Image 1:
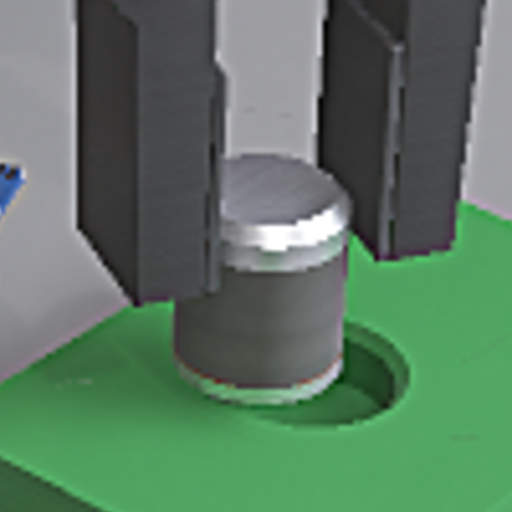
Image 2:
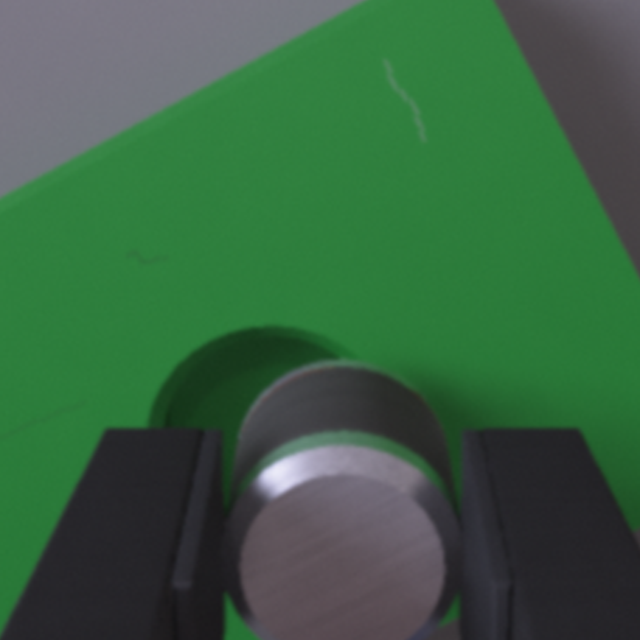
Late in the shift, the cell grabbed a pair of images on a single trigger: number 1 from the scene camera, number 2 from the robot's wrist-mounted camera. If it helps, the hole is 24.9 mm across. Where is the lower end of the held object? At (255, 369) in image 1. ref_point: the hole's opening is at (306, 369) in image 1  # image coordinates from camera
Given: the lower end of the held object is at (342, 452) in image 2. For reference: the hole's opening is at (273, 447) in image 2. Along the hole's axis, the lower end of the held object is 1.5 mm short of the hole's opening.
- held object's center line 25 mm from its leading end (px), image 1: (264, 211)
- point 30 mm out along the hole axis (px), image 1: (319, 180)
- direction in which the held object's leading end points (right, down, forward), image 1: [-0.04, 0.90, 0.42]
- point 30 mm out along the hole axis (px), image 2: (260, 568)
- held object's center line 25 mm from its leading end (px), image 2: (342, 552)
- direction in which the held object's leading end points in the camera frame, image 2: [0.00, -0.23, 0.97]
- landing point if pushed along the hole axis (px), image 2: (342, 447)
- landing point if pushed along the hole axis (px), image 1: (254, 378)
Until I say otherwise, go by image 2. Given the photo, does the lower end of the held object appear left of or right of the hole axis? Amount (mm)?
right, 8 mm
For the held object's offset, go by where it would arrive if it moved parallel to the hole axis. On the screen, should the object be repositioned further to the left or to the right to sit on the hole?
It should be repositioned further to the left.
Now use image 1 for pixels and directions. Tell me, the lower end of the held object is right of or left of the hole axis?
left
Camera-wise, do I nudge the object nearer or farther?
farther
